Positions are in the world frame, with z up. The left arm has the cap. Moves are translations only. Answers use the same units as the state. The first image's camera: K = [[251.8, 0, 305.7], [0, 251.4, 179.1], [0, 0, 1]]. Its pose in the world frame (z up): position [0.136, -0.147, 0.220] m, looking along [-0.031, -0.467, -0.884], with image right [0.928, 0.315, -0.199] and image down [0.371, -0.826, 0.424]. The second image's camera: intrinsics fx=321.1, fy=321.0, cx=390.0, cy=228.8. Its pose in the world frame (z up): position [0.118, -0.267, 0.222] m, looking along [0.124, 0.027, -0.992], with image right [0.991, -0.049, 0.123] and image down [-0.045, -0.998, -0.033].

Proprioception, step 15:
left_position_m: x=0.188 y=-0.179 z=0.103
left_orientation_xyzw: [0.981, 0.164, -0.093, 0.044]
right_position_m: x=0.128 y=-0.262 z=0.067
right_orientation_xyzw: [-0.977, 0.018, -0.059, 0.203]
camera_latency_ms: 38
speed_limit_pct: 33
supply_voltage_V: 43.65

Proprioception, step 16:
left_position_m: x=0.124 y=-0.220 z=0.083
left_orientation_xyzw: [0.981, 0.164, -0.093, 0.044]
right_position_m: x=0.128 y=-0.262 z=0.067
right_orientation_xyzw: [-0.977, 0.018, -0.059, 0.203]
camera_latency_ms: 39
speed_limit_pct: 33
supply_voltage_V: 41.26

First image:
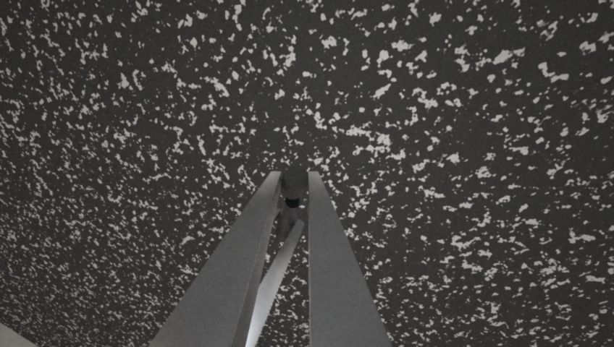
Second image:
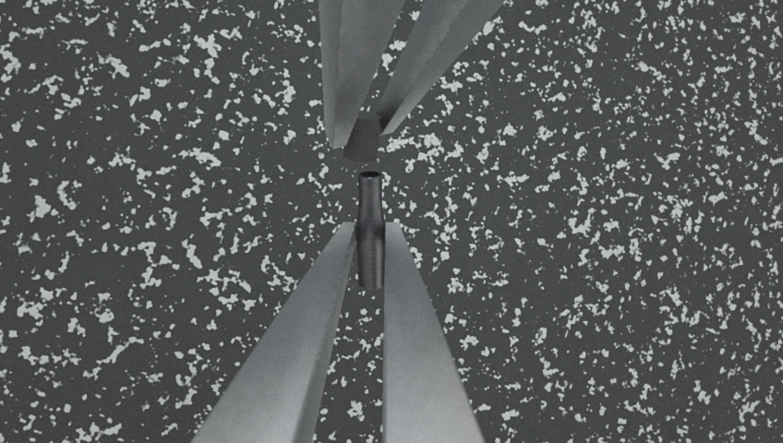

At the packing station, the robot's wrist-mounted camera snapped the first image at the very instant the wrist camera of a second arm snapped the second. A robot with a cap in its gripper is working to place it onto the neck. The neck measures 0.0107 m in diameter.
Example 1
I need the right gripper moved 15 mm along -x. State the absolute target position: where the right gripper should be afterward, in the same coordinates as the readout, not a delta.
x=0.113 y=-0.262 z=0.067

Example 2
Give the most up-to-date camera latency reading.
39 ms
